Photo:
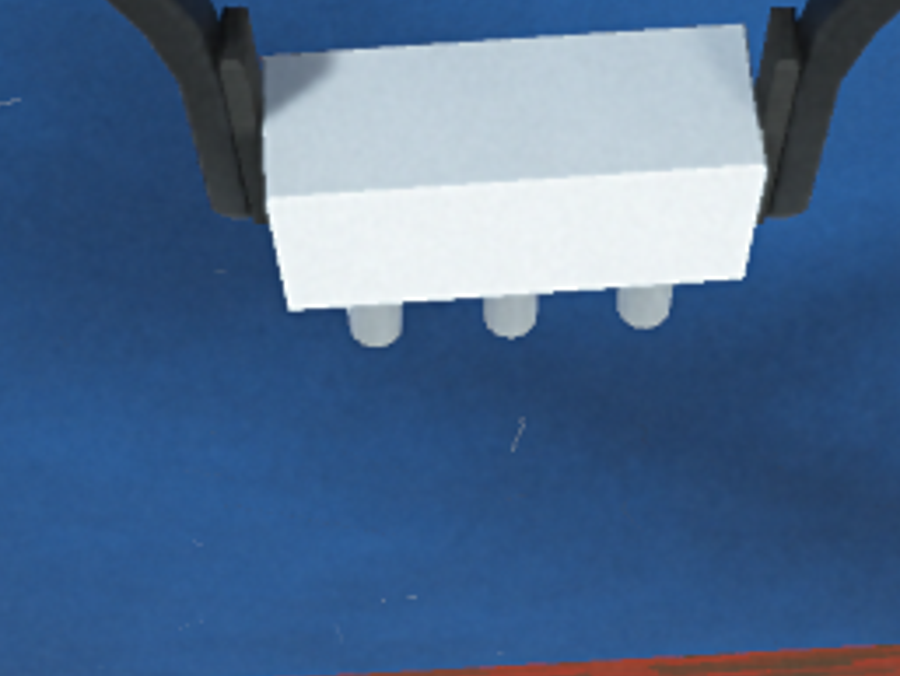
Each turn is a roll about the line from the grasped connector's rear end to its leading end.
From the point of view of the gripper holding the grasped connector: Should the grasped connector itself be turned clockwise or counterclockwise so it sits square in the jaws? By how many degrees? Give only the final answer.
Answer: Clockwise, 4.5 degrees
